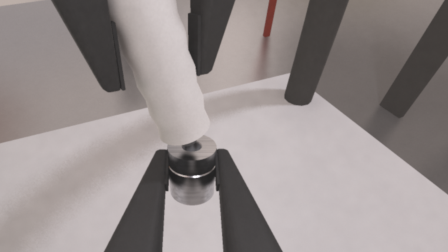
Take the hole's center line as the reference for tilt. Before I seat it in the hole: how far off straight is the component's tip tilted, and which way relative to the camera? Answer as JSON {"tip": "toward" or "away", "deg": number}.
{"tip": "away", "deg": 7.9}

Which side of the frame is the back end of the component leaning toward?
Left

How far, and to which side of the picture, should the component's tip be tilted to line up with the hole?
14.5° to the left

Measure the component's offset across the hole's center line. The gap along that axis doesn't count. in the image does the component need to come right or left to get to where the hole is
right

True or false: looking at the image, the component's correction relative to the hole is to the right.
True

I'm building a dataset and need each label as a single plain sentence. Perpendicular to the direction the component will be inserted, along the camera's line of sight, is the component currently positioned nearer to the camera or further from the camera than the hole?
It is positioned nearer to the camera.

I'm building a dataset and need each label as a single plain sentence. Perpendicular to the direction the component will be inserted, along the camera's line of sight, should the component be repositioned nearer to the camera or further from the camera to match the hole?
It should be repositioned further from the camera.

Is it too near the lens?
Yes
